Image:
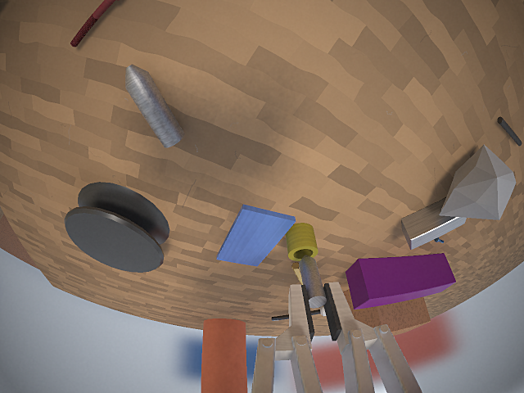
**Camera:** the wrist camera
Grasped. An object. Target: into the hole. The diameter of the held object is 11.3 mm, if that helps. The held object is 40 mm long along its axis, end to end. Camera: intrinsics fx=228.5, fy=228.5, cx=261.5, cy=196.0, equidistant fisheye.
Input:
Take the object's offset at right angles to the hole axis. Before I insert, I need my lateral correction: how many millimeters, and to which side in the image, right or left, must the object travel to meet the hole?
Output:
1 mm, left

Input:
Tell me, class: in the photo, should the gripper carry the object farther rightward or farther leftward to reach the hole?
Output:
It should carry it farther leftward.

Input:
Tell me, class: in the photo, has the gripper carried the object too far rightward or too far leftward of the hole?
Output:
It has carried it too far rightward.

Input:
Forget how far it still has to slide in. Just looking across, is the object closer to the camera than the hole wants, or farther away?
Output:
farther away

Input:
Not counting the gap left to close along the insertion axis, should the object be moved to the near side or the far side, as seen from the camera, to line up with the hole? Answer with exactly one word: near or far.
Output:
near

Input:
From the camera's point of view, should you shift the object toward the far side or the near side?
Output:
The near side

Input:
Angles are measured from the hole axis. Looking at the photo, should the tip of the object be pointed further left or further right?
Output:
It should be pointed further right.

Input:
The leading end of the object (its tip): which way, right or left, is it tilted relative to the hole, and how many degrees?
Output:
Left, 3.0°

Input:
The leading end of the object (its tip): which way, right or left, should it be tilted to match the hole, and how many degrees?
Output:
Right, 3.0°

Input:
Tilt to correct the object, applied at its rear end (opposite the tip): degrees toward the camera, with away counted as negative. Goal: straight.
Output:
-19.7°

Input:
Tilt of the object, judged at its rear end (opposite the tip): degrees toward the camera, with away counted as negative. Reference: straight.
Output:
19.7°
